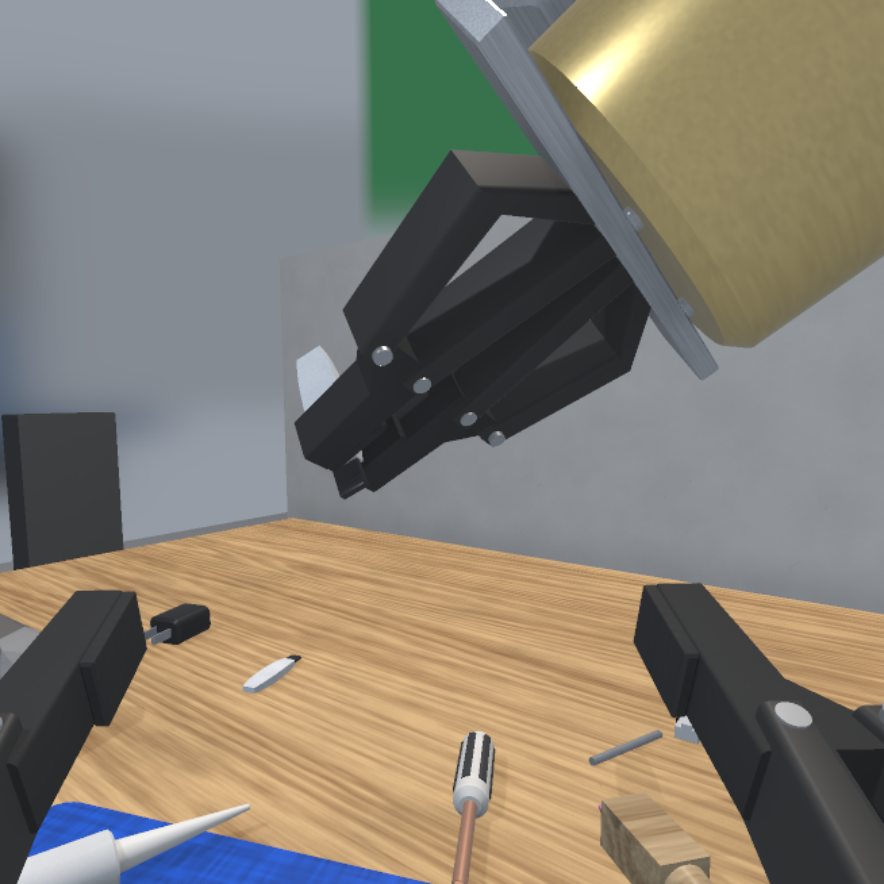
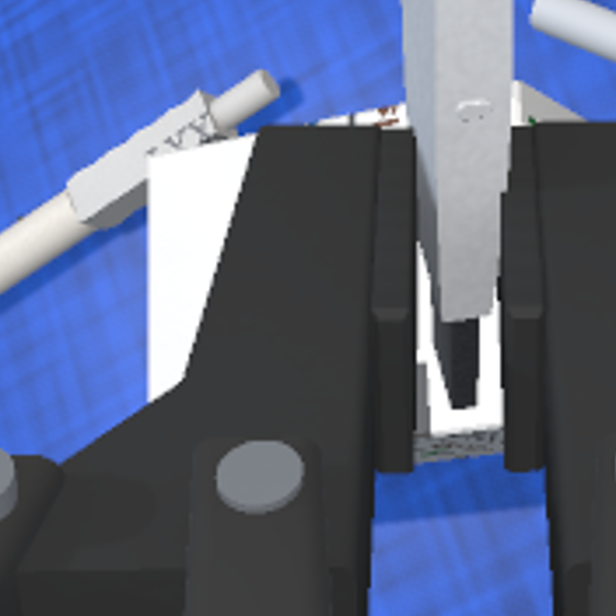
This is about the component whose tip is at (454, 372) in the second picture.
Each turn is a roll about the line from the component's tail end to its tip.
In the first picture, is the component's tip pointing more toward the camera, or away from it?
toward

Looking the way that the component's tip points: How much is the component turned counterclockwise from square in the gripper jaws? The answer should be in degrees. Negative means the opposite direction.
11

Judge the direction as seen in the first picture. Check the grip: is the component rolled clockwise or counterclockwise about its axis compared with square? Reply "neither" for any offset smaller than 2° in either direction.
clockwise

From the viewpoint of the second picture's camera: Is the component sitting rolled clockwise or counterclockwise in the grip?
counterclockwise

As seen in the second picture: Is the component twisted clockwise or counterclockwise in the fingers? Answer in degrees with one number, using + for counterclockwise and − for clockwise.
11
